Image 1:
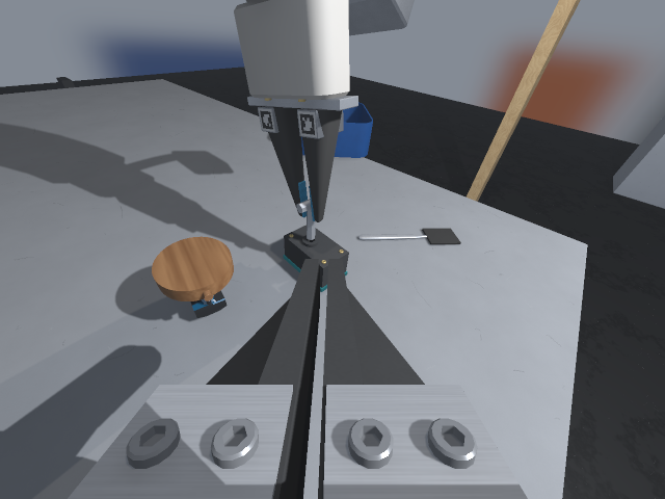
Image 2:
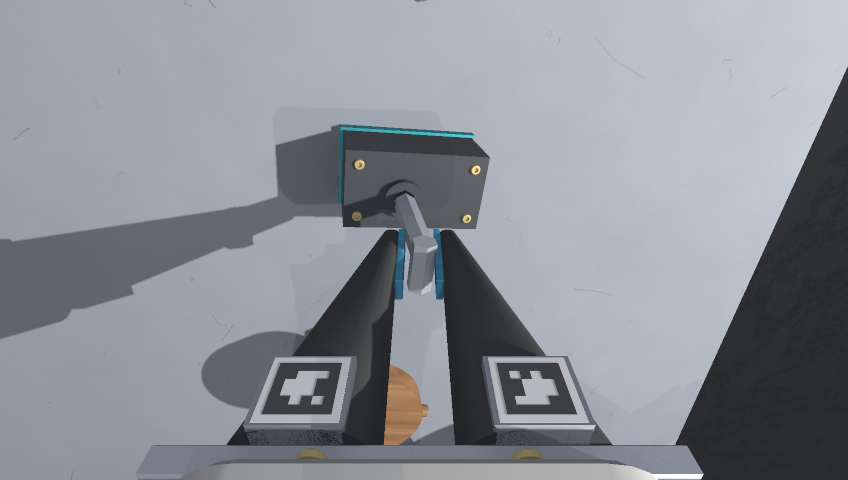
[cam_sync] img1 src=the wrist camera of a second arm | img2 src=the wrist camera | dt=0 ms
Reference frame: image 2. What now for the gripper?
It's lined up and straight, so guide it straight in.
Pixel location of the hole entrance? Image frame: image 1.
[310, 239]
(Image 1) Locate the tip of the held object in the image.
[310, 237]
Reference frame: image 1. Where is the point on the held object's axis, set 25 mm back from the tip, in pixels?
[311, 216]
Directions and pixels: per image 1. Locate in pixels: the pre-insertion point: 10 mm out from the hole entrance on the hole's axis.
[310, 231]
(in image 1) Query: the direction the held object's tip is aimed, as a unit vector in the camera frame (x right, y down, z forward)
[-0.08, 0.74, 0.67]
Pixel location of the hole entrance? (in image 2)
[403, 200]
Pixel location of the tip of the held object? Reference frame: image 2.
[404, 202]
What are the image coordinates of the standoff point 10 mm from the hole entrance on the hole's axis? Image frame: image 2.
[407, 211]
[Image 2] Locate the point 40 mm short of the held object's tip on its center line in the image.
[423, 254]
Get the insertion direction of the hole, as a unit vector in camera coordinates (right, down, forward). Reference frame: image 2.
[-0.18, -0.50, 0.85]
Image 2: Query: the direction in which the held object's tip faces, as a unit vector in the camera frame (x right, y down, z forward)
[-0.19, -0.50, 0.85]
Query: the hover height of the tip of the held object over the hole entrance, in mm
2.1 mm
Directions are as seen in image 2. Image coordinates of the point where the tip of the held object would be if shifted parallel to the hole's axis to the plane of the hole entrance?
[403, 200]
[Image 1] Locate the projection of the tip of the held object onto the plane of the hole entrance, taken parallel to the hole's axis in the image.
[310, 239]
